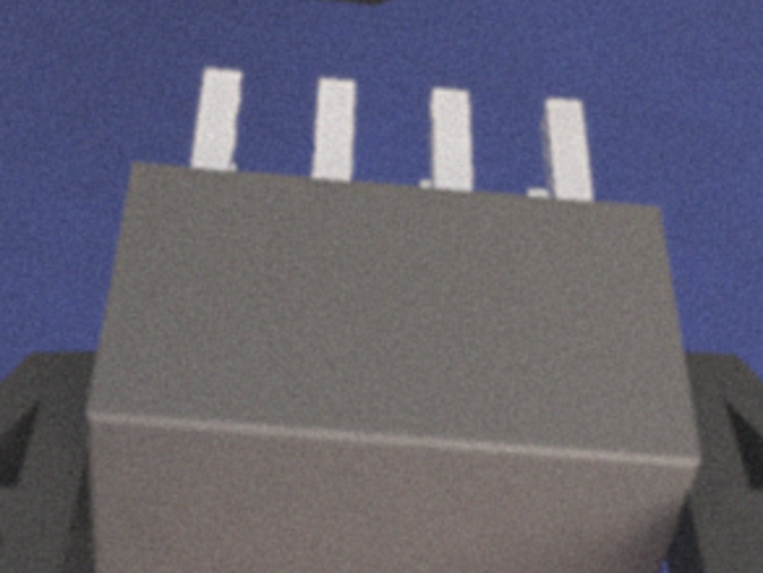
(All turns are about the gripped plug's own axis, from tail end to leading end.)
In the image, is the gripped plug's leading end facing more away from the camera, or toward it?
Away
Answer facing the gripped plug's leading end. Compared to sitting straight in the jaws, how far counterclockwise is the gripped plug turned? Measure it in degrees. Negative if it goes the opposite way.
6
